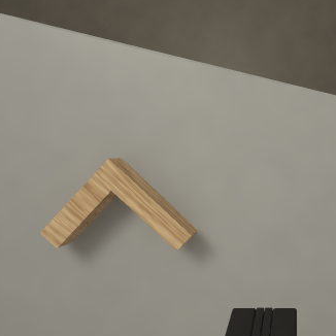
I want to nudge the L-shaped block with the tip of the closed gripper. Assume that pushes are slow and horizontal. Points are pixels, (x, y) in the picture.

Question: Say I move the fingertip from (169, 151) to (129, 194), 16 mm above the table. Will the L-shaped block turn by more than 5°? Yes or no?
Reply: No
